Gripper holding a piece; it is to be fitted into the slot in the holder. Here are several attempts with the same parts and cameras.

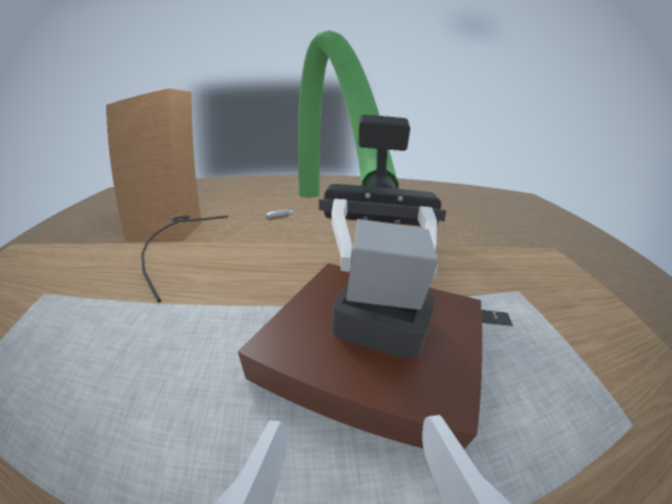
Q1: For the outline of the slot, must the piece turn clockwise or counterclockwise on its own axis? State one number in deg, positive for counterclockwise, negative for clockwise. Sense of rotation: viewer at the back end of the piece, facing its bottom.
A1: -17
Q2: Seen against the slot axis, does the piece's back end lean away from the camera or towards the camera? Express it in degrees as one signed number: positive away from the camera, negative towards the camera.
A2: -8
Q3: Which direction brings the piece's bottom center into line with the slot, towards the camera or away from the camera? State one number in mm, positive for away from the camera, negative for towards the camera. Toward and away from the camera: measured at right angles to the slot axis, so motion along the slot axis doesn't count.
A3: 7
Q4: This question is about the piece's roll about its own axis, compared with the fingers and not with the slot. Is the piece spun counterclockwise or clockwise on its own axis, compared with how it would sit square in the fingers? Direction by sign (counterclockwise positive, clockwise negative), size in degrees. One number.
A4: 0
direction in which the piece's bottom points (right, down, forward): [-0.07, 0.82, 0.57]

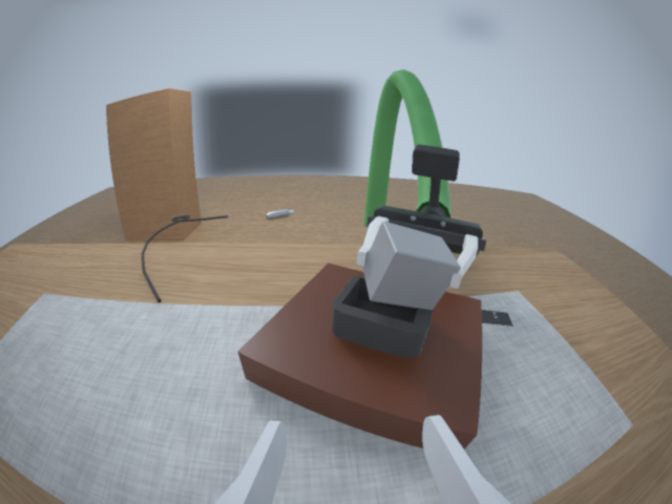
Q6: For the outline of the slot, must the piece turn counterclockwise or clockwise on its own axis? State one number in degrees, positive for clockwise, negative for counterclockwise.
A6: 30
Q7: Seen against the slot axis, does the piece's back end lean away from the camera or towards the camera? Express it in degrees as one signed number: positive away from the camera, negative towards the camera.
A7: -3
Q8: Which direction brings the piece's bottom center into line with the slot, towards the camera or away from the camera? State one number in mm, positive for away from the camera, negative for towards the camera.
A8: -2
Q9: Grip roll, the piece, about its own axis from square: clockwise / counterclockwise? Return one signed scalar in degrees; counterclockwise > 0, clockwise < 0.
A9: 30
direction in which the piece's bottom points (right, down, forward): [-0.30, 0.79, 0.54]

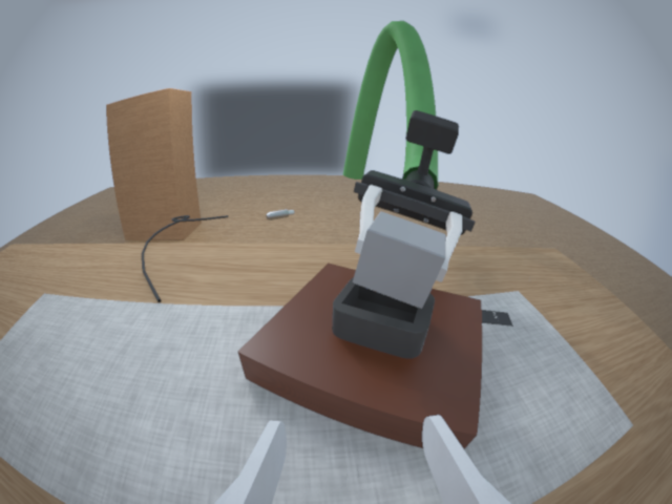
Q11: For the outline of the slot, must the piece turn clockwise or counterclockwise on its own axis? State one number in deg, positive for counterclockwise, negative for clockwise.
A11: -3
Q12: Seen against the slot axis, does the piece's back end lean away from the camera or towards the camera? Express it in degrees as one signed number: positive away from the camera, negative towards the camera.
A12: -3
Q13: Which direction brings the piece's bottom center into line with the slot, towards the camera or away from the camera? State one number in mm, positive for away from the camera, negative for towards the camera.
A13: 1
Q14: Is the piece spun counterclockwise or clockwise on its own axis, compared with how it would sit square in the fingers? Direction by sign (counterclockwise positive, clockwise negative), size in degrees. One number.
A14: -2
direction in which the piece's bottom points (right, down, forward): [-0.19, 0.84, 0.51]

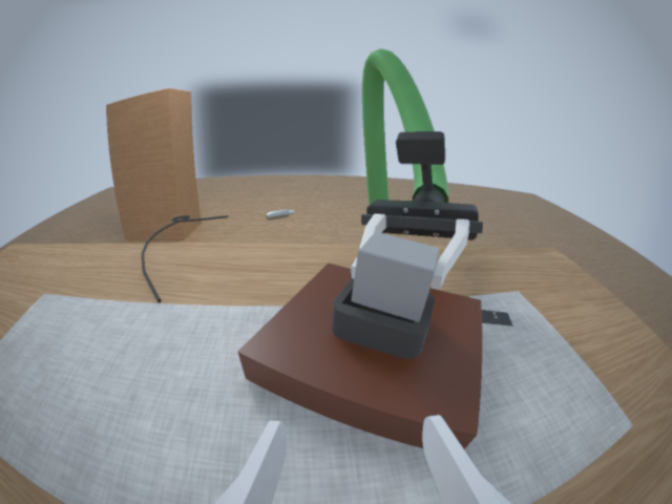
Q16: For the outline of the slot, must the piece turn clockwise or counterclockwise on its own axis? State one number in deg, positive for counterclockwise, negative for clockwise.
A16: 0
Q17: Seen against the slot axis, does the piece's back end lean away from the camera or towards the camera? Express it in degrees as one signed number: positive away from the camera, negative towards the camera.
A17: -1
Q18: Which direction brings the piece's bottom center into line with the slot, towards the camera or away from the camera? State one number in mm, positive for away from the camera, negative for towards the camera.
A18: 1
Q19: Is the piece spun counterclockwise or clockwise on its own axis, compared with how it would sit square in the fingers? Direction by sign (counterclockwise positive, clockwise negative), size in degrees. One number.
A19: 0
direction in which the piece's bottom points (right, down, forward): [-0.08, 0.88, 0.46]
